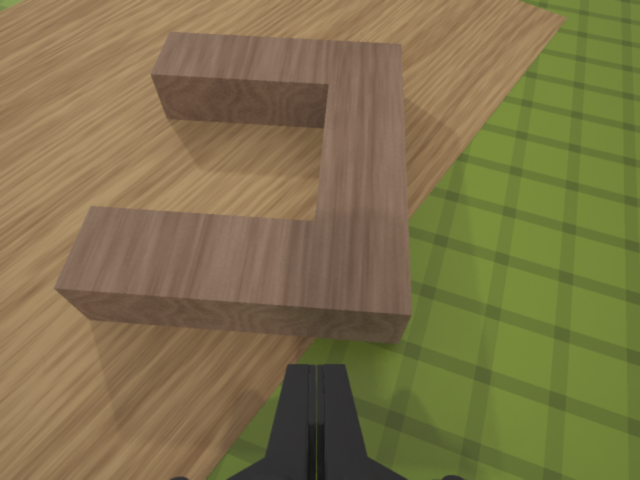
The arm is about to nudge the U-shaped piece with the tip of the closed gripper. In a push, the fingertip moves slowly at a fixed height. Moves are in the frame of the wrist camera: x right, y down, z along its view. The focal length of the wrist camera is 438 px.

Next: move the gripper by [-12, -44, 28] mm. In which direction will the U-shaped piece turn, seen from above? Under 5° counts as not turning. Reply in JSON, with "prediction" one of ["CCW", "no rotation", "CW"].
{"prediction": "no rotation"}

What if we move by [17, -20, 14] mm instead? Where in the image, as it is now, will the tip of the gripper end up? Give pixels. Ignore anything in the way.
[375, 308]
